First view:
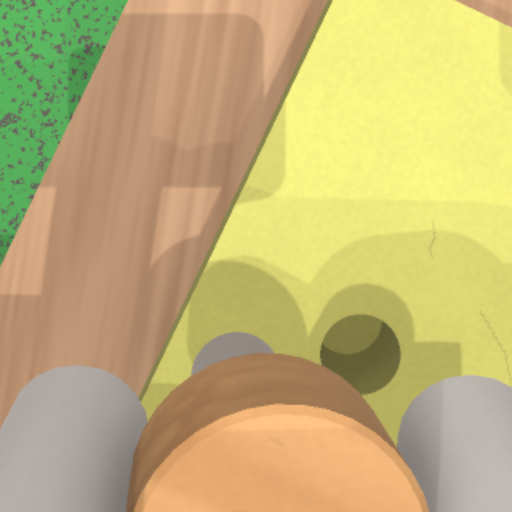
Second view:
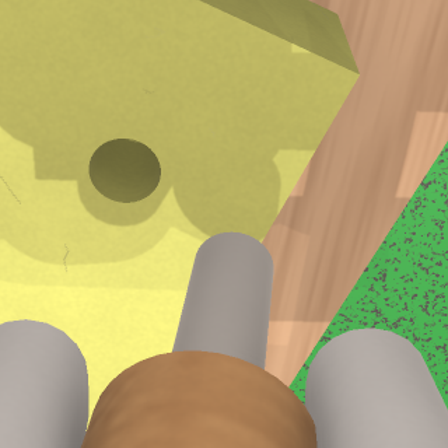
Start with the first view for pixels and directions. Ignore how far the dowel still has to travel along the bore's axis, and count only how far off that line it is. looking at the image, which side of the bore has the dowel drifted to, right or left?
left

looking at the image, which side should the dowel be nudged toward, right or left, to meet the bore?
right

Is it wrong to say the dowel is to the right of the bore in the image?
Yes

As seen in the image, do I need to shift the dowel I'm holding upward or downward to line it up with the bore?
downward

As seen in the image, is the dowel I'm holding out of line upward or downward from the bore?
upward

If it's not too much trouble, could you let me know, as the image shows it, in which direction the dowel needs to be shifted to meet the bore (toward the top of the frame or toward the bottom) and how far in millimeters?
Toward the bottom of the frame, 2.6 mm

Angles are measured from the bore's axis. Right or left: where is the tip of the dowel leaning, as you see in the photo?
left

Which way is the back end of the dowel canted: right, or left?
It's canted right.

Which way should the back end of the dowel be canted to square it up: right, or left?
It should be canted left.
